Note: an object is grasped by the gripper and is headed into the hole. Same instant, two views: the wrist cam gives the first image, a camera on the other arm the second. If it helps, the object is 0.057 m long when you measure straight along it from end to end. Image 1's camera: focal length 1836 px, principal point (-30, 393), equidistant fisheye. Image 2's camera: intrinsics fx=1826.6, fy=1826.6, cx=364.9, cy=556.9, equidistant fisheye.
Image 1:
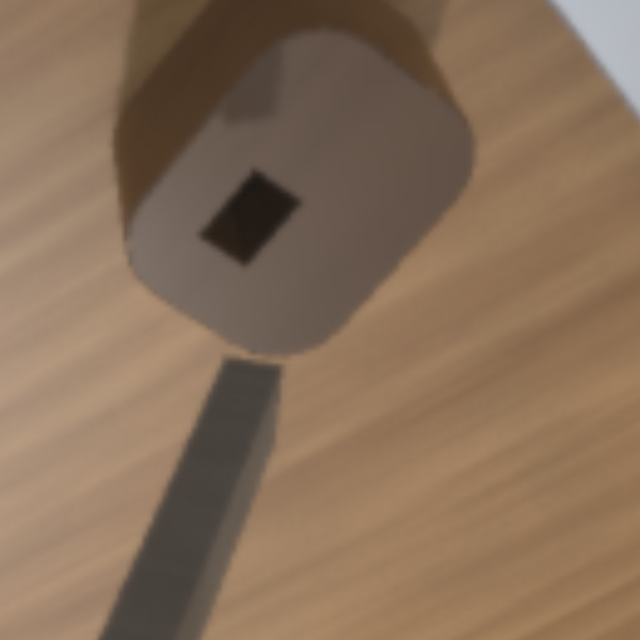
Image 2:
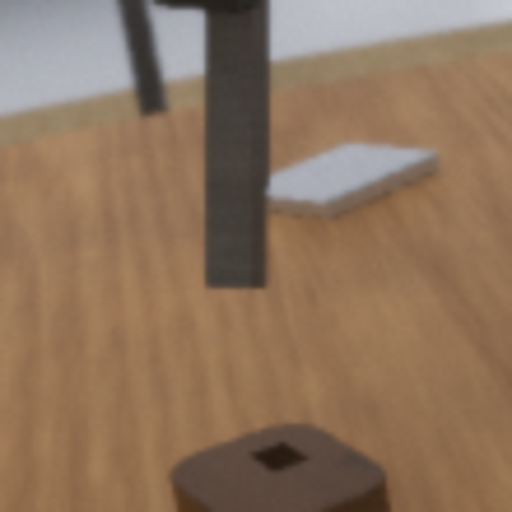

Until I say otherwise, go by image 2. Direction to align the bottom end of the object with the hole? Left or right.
right
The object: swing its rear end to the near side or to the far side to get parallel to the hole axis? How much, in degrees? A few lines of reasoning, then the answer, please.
If it were straight, the object would be seen about 72° from end-on
It's seen about 88° from end-on
Its rear end leans 88 - 72 = 16° to the far side, so its tip points to the near side
=> near side, 16°
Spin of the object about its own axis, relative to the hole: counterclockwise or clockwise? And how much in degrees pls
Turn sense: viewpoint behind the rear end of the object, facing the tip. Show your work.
Across its tip, its midline runs from (213, 287) to (259, 288)
Matched to the hole, that would run from (226, 286) to (247, 288)
So it's rolled about 35° counterclockwise
=> counterclockwise, 35°
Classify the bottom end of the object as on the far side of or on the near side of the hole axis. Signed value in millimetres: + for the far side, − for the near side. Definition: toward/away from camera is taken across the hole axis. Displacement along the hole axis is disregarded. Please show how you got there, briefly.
Image 2: tip at (236, 287), hole at (279, 456)
Image 1: tip at (251, 398), hole at (250, 218)
Let g be the gap along the axis, d the offset away from image 2's camera, and s the offset to the right in image 2
s ≈ -1.4 mm
In image 2 it looks 24.6 mm out along the axis: 0.92 g + 0.4 d = 24.6
In image 1 it looks -3.5 mm across the axis (right is positive): -0.96 d - 0.29 s = -3.5
Solving: g = 25.0 mm, d = 4.1 mm
=> 4.1
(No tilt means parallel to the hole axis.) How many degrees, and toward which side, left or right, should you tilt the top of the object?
11 degrees, left
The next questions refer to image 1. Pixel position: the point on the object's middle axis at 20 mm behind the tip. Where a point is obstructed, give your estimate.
(194, 538)
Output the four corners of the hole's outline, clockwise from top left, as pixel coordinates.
(254, 168), (303, 201), (246, 267), (197, 236)
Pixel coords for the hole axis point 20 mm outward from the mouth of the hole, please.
(278, 331)
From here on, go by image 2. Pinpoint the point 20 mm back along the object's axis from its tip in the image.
(236, 146)
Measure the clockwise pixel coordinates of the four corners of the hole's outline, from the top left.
(248, 454), (283, 441), (310, 459), (273, 472)
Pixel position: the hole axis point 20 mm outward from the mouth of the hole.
(254, 328)
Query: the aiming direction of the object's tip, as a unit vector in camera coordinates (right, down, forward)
[-0.01, 0.98, 0.19]
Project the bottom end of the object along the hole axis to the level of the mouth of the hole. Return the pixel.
(267, 447)
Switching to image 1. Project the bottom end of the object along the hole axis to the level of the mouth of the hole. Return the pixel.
(219, 250)
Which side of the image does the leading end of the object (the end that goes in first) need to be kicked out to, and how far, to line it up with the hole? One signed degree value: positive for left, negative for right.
18°
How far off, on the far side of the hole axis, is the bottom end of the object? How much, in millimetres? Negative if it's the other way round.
2.6
